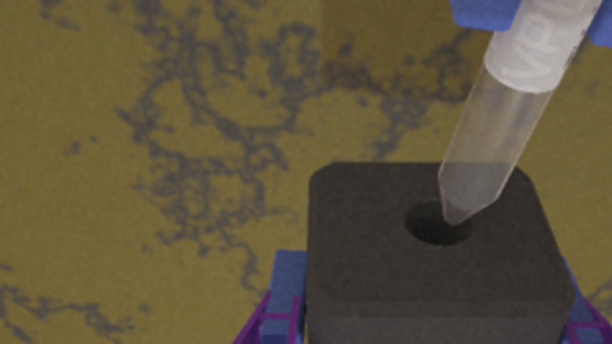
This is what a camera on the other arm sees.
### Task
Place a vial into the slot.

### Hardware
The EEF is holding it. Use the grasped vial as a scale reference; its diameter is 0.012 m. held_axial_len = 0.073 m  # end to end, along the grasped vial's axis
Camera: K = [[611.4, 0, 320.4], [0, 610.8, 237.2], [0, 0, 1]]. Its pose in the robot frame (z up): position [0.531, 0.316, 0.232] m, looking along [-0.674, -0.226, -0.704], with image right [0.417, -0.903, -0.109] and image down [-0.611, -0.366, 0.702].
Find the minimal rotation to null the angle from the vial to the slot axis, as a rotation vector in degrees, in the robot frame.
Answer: [-2, 5, 9]
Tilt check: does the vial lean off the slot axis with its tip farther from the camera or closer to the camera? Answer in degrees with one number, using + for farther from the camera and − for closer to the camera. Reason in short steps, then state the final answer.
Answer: If it were straight, the vial would be seen about 49° from end-on
It's seen about 46° from end-on
Its back end leans 49 - 46 = 3° closer to the camera, so its tip points farther from the camera
=> +3
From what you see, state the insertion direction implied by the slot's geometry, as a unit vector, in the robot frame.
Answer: [-0.91, -0.42, 0.02]
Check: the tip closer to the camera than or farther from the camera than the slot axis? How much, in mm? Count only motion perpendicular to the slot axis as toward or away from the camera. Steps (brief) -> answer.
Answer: Tip at (451, 219), slot at (439, 220)
Gap along the axis ≈ 2.4 mm
Pushed straight in, it lands at (450, 228)
Its miss has a component of 5.8 px closer to the camera
Scale that way ≈ 3.21 px/mm
Offset = 5.8 / 3.21 = 1.8 mm
=> 1.8 mm closer
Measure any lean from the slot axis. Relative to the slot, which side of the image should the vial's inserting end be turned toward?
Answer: Right
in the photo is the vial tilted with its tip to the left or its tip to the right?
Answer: left
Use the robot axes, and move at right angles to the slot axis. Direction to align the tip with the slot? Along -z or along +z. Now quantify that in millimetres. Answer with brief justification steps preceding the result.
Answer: Move right ≈ -2.5 mm, along [0.42, -0.89, 0.16]
Move farther from the camera ≈ 1.8 mm, along [0.05, -0.15, -0.99]
z: -2.5 × 0.16 + 1.8 × -0.99 = -2.2 mm
=> 2.2 mm -z
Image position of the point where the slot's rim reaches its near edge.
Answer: (434, 242)
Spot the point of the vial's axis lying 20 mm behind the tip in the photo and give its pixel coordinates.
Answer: (485, 145)
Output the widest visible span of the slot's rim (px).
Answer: 68
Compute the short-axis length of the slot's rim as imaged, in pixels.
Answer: 44
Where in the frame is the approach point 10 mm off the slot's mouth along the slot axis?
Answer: (445, 182)
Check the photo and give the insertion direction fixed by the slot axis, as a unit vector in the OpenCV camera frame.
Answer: [0.00, 0.72, 0.69]
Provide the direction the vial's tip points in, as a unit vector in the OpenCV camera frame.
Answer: [-0.14, 0.63, 0.76]
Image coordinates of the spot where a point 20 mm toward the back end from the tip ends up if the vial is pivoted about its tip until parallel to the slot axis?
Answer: (468, 137)
